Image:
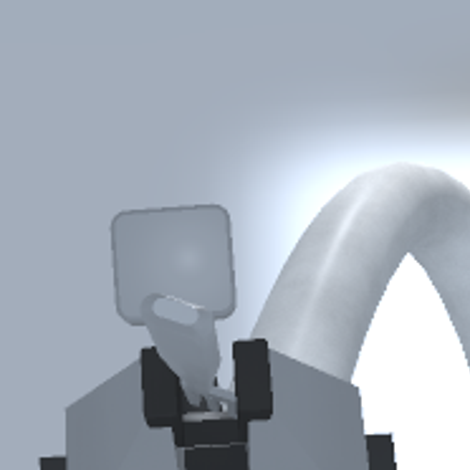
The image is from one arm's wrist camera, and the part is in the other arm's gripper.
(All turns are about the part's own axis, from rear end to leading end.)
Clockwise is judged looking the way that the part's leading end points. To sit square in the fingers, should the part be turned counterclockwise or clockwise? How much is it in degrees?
Clockwise, 22°

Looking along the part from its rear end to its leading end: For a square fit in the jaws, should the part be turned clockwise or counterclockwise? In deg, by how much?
Clockwise, 22°
